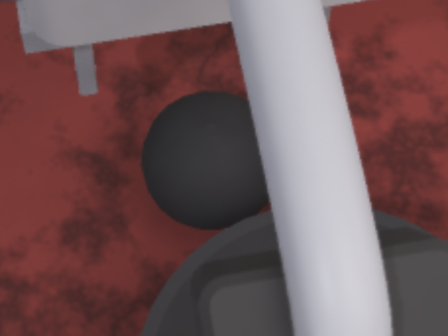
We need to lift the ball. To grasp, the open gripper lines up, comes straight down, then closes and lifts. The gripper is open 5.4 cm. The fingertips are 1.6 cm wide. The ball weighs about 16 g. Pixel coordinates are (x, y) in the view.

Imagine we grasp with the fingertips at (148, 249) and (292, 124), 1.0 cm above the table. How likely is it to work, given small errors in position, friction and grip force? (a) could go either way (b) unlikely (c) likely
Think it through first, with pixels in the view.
Way in: clear.
The fingers overlap it by 2.7 cm from their tips.
Width at the pads: 3.6 cm
Once gripped, the pads press on it head-on.
Weight: about 16 g
Center of mass: (211, 160), 0.5 cm horizontally from the middle of where it's gripped
The pads can hold that.
Answer: c
